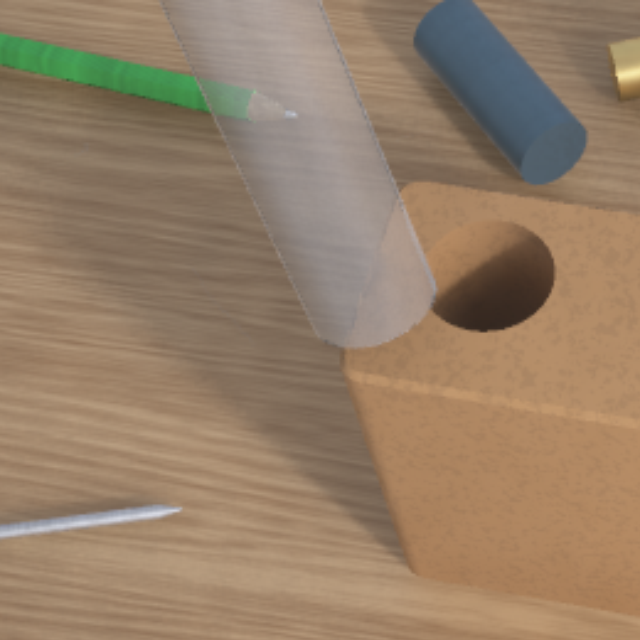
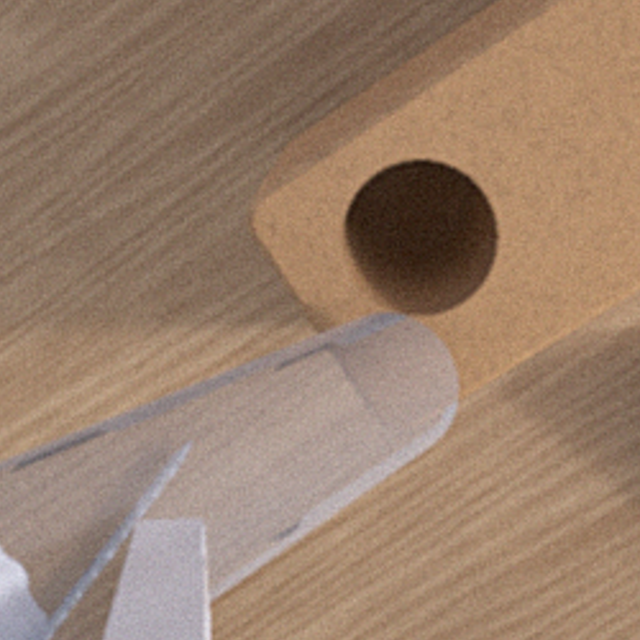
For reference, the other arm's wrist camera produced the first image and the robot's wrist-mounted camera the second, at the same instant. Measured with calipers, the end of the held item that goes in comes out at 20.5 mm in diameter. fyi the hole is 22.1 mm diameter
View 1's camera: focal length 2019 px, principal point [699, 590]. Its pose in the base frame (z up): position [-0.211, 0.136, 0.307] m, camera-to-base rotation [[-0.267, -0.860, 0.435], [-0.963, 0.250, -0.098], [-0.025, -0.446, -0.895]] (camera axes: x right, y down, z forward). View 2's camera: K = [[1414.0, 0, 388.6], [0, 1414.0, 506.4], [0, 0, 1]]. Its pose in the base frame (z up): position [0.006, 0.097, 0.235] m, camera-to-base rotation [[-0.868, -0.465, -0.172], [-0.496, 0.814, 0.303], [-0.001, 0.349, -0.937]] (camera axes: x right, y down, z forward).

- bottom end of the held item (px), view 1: [376, 309]
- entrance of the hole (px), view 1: [487, 275]
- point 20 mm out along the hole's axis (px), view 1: [472, 199]
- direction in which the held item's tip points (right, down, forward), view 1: [0.23, 0.67, 0.70]
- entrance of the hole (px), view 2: [420, 239]
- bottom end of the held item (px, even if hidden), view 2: [391, 384]
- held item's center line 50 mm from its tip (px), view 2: [231, 471]
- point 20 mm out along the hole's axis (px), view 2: [423, 266]
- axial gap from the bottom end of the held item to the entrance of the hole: 6 mm
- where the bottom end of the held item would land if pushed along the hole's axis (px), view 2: [391, 372]
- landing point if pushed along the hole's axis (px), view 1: [383, 332]
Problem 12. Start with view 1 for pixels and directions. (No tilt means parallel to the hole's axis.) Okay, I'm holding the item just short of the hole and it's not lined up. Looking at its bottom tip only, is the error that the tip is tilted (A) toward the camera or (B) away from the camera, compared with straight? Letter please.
A
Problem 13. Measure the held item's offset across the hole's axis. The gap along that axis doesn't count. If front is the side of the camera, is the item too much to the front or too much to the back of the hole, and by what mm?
Too much to the front, 6 mm.
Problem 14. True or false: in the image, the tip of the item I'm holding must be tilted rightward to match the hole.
False
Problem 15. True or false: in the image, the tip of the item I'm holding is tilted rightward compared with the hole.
True
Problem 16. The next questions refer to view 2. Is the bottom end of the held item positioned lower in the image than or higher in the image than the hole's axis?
lower
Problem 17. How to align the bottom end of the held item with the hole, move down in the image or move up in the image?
up
